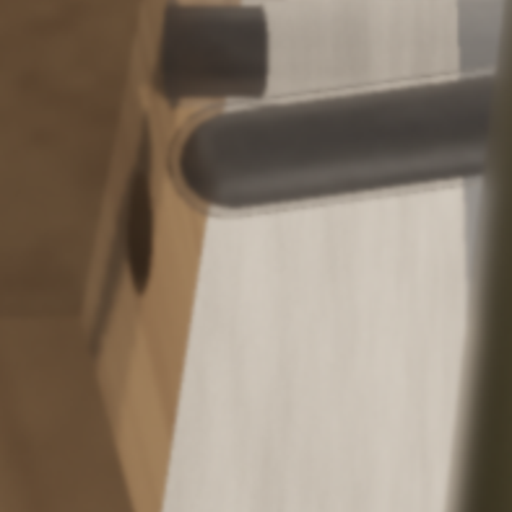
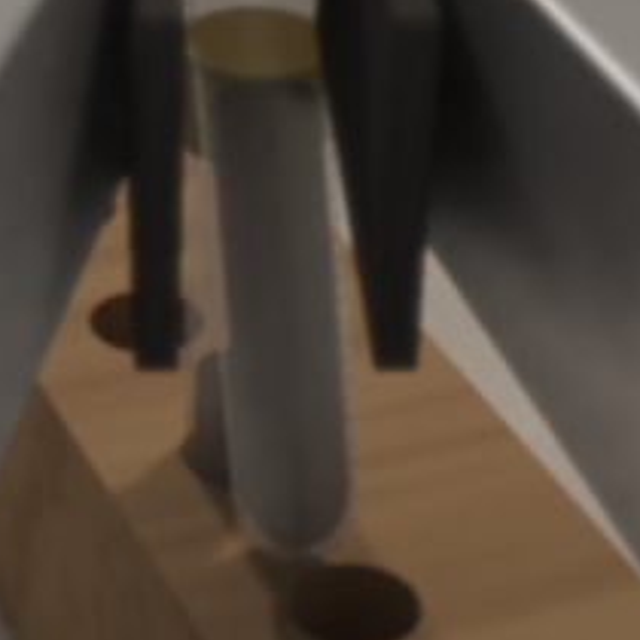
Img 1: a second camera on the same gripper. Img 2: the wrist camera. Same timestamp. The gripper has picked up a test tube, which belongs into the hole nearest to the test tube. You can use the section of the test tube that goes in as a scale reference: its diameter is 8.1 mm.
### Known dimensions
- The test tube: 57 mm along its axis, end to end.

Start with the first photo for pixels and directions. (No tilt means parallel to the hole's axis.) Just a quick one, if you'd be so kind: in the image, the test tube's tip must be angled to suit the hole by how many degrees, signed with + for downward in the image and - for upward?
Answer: -8°
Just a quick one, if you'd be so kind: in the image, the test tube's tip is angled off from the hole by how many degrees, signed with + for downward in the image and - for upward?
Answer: +8°
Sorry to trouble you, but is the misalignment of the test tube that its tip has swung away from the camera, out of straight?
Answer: No
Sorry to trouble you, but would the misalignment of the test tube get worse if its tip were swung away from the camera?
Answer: No
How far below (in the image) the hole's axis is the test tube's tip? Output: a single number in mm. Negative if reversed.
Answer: -4.4
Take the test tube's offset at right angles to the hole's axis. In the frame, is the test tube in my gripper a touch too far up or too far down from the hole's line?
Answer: up
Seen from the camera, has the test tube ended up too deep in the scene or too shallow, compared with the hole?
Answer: Too deep
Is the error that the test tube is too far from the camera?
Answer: Yes
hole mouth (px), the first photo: (140, 233)
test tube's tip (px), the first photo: (169, 169)
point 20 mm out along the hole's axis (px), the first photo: (434, 231)
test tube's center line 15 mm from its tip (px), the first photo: (386, 139)
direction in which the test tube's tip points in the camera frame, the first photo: [-0.99, 0.14, -0.03]
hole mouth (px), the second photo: (354, 605)
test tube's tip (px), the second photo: (301, 550)
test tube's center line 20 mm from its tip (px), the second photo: (278, 273)
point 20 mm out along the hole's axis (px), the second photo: (369, 341)
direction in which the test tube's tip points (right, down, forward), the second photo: [0.10, 0.93, 0.35]
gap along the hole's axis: 1.7 mm
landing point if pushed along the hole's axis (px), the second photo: (300, 571)
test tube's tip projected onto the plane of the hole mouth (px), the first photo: (145, 169)
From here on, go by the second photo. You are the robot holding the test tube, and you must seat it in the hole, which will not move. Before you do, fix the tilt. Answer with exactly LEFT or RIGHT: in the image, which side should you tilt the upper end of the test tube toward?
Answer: RIGHT
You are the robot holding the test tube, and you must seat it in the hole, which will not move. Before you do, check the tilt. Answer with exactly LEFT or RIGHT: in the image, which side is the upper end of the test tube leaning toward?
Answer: LEFT
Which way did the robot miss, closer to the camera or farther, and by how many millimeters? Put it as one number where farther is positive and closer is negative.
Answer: +3.0 mm
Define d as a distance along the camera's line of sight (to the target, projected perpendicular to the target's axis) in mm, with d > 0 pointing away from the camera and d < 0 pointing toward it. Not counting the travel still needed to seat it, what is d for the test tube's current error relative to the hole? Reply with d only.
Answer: 3.0
